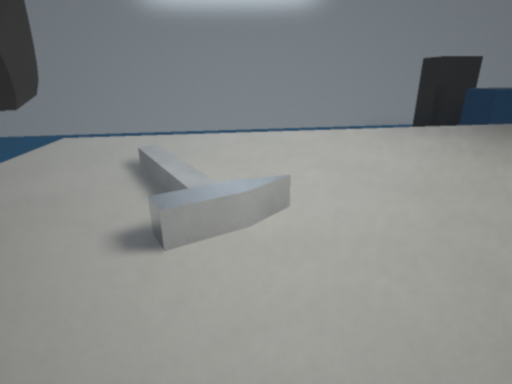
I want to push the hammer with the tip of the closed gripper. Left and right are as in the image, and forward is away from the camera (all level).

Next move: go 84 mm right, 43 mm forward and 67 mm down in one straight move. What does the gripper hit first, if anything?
The hammer
